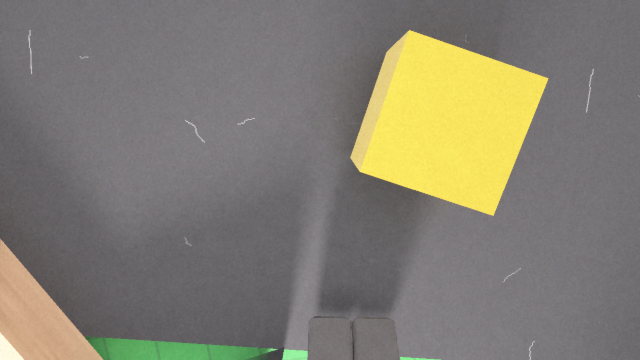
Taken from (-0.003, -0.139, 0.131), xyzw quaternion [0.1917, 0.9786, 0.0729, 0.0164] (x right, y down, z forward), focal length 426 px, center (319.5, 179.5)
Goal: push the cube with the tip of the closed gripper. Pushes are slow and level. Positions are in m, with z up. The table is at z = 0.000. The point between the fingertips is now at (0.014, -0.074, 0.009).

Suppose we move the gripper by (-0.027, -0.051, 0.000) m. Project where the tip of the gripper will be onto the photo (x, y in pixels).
(373, 147)

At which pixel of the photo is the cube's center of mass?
(433, 124)

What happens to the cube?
It slides, and turns clockwise by about 15° (seen from above).

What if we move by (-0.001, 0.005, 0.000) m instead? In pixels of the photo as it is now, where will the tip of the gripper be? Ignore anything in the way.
(359, 346)

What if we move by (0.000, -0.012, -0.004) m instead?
(335, 293)
